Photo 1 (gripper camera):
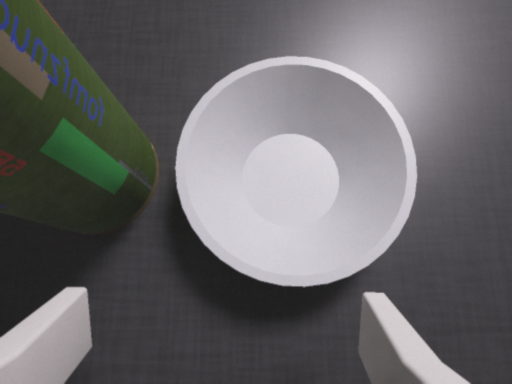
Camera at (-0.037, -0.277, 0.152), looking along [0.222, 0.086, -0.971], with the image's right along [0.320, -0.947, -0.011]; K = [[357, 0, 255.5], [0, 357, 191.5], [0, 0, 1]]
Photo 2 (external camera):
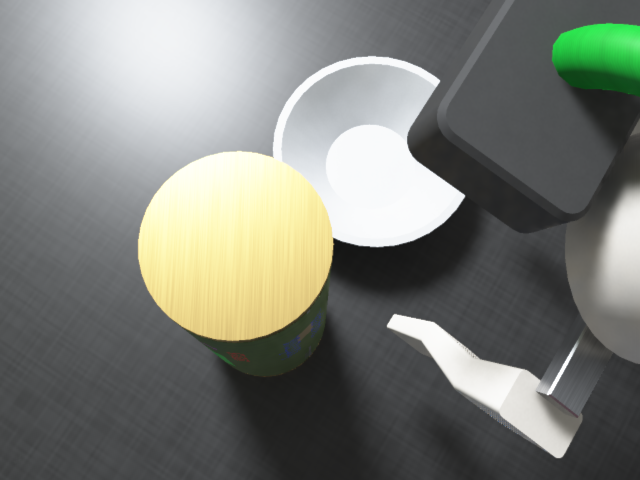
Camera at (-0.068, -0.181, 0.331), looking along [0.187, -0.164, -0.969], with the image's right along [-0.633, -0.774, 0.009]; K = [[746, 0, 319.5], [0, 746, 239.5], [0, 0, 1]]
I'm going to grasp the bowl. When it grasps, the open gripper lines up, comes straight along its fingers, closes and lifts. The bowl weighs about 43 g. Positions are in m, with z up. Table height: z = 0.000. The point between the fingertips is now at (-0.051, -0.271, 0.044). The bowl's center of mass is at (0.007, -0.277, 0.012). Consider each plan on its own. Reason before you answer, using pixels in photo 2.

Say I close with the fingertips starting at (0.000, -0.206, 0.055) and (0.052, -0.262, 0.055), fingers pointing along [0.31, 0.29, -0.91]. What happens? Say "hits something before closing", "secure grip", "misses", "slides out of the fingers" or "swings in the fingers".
Open fingertips: (251, 244) and (281, 62)
Their height above the table: 0.055 m
Way in: a finger hits the can at (326, 210).
Answer: hits something before closing

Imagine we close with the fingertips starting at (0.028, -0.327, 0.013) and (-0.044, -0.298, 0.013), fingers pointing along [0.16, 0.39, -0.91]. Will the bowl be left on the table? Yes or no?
Open fingertips: (425, 64) and (483, 214)
Their height above the table: 0.013 m
Way in: clear.
The fingers overlap it by 0.014 m from their tips.
They meet a corner or a slope.
That's too steep for friction to hold.
Answer: Yes
